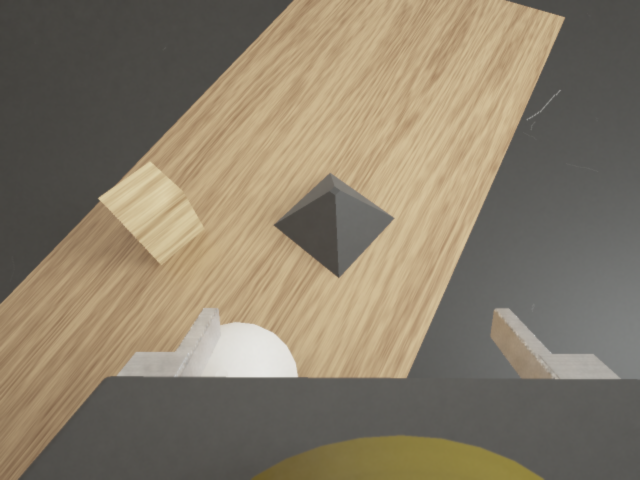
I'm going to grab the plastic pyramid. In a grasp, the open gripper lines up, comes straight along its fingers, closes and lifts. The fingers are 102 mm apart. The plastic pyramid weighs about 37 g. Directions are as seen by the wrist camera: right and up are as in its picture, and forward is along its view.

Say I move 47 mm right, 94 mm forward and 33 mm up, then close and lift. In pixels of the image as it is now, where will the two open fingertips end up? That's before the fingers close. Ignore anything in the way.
[333, 237] and [500, 236]

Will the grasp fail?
Yes.
